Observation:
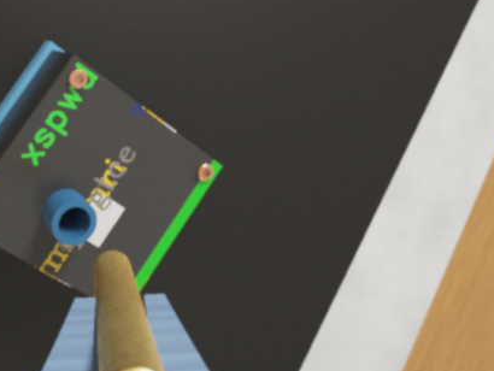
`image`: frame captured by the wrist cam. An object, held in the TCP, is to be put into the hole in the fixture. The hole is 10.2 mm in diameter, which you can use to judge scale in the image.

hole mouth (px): (74, 223)
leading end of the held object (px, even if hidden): (112, 268)
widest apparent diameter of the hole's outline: 34 px
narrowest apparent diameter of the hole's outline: 30 px
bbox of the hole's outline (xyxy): [58, 207, 90, 238]
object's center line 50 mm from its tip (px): (127, 354)
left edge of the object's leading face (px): (95, 270)
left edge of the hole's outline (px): (58, 225)
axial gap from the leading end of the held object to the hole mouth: 33.1 mm
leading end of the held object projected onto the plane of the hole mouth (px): (75, 223)

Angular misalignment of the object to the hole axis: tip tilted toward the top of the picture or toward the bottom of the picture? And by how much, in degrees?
down, 11°

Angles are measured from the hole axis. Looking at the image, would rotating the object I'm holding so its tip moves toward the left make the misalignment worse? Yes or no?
No

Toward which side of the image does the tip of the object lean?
Right

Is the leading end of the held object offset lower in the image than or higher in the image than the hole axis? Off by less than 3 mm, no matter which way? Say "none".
none

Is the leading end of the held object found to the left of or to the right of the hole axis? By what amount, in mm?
right, 0.1 mm
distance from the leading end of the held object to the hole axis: 0.1 mm
